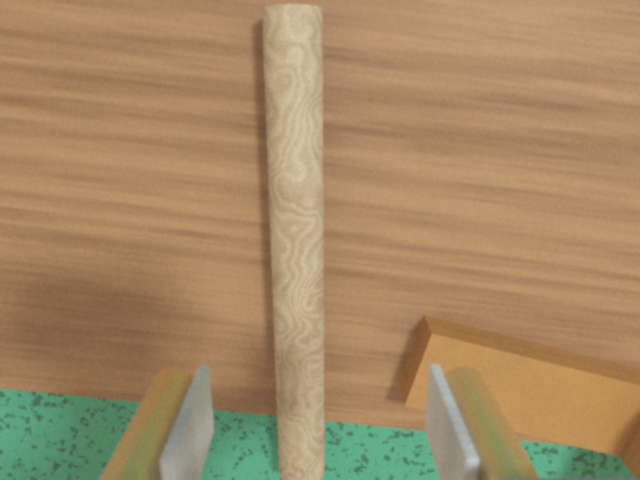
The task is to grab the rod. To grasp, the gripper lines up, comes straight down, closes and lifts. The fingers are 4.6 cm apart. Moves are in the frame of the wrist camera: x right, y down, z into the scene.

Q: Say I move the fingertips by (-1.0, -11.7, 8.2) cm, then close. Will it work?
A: Yes.

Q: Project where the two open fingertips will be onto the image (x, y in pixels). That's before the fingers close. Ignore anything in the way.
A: (232, 18) and (354, 18)

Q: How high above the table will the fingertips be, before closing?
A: 0.7 cm

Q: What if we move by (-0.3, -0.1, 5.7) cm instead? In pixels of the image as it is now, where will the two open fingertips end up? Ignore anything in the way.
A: (239, 341) and (380, 341)
